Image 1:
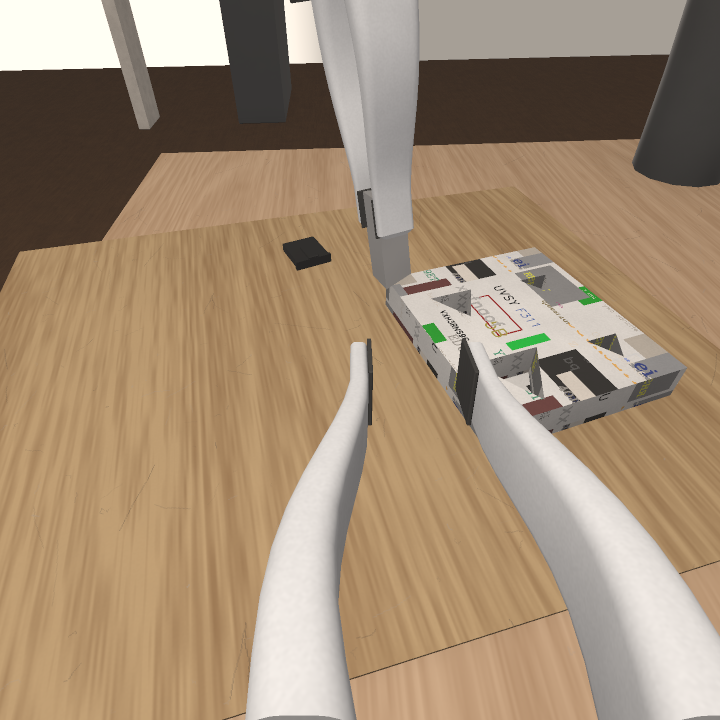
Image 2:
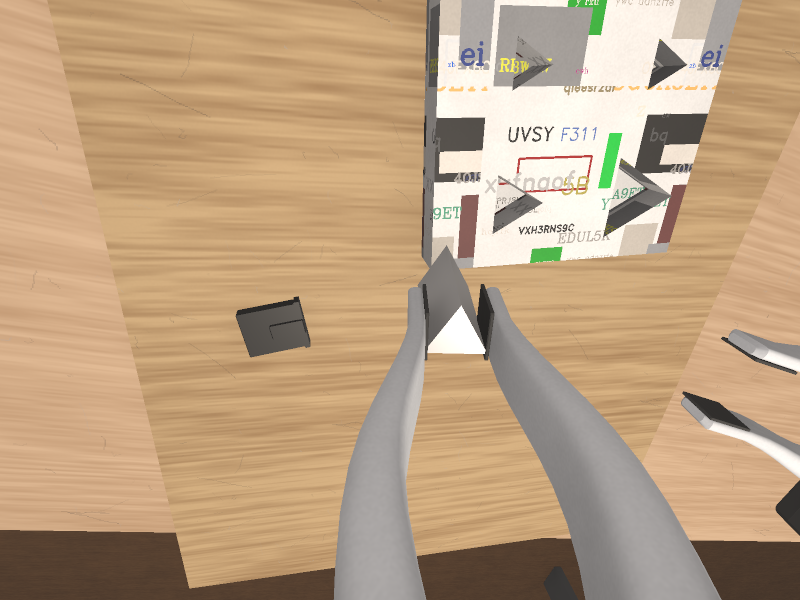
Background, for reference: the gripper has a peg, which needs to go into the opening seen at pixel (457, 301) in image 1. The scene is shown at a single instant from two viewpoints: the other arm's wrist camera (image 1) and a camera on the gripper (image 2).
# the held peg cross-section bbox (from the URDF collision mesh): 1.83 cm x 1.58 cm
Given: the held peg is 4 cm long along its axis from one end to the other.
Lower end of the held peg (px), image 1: (390, 279)
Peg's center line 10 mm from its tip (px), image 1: (387, 259)
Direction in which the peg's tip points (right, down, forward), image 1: [0.14, 0.82, 0.55]
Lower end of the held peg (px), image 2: (444, 272)
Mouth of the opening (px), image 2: (511, 204)
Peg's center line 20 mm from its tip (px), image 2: (449, 301)
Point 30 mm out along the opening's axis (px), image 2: (556, 230)
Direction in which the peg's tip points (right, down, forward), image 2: [0.00, -0.52, 0.86]
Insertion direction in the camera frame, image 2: [-0.19, -0.45, 0.88]
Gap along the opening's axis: 2.3 mm
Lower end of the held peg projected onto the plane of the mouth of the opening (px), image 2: (442, 270)
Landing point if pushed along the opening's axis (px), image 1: (389, 283)
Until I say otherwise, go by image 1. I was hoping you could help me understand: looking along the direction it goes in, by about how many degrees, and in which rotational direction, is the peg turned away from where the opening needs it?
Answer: 32° clockwise
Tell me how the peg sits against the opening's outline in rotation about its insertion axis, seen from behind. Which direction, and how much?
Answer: Clockwise, 32 degrees
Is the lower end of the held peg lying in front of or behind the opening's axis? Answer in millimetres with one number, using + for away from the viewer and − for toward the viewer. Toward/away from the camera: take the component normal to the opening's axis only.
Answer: 9.8
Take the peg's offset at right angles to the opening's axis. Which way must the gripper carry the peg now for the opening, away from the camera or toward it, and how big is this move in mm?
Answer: Toward the camera, 9.8 mm.
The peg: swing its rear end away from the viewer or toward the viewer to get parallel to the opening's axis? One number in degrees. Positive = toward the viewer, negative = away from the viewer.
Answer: 8
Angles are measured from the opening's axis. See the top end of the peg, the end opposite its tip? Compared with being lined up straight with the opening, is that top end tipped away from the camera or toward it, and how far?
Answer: Away from the camera, 8 degrees.
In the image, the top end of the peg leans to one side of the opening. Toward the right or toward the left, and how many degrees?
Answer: Toward the left, 9°
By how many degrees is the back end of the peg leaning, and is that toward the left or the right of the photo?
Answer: 9°, toward the left.
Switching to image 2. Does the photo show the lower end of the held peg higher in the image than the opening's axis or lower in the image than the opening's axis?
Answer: Lower
